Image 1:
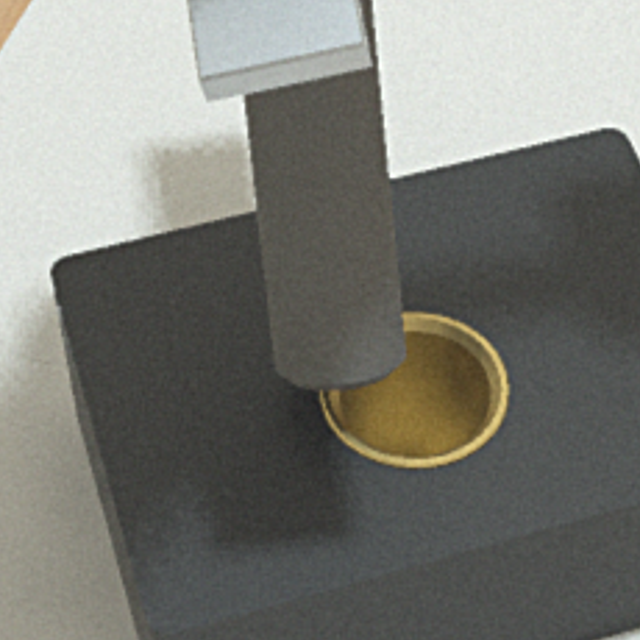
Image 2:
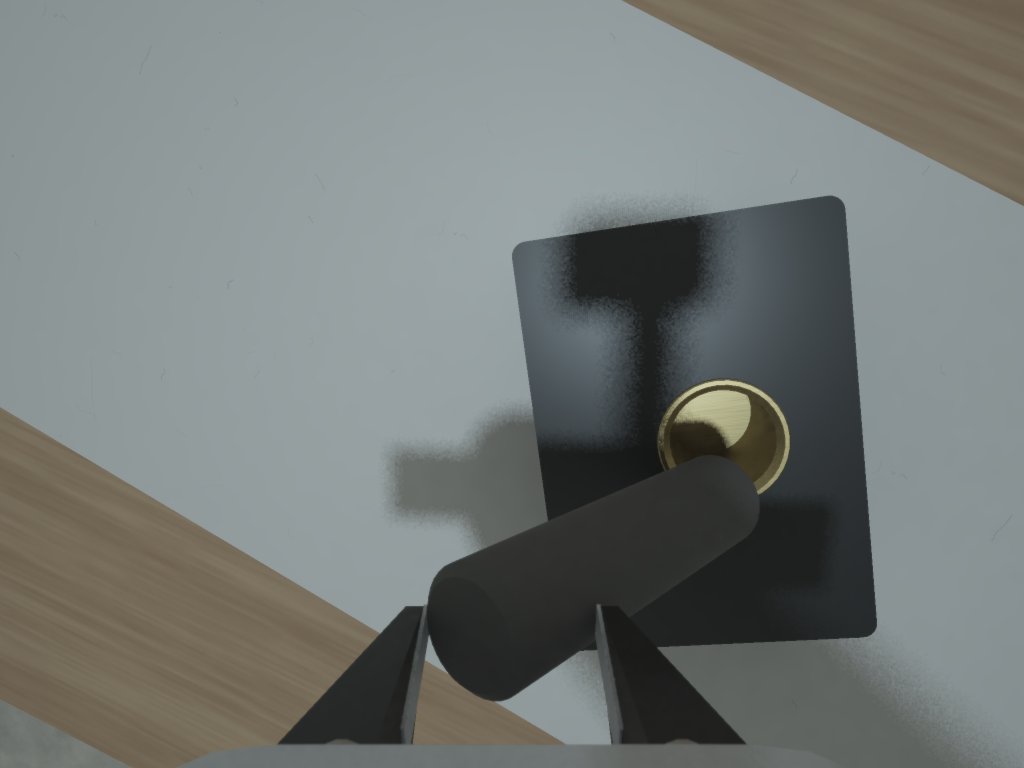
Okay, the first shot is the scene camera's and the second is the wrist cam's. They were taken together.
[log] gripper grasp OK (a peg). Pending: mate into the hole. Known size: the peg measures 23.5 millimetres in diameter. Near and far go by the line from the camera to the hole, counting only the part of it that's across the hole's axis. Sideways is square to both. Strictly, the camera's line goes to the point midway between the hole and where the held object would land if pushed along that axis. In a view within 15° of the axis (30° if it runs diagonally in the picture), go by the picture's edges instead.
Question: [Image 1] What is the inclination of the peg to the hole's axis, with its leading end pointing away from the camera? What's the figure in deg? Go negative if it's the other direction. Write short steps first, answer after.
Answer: If it were straight, the peg would be seen about 36° from end-on
It's seen about 67° from end-on
Its rear end leans 67 - 36 = 31° away from the camera, so its leading end points towards the camera
=> -31
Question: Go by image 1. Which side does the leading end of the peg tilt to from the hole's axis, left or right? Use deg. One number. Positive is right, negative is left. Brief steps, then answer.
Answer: Leading end at (341, 369)
50 mm back along its center line: (313, 101)
If it were straight, that would be at (337, 187)
The difference has a component of 27.4 px left
At about 6.02 px/mm, that's 27.4 / 6.02 = 4.6 mm
Its rear end leans asin(4.6 / 50) = 5° that way, so its leading end points right
=> 5
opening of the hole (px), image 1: (415, 386)
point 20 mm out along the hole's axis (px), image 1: (416, 320)
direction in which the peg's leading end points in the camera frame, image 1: [0.08, 0.94, 0.33]
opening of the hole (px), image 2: (723, 443)
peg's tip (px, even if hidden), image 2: (718, 498)
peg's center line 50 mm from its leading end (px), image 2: (613, 555)
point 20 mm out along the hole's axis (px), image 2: (734, 462)
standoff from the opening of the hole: 6.5 mm
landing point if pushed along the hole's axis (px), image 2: (715, 490)
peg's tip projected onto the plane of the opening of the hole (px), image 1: (342, 390)
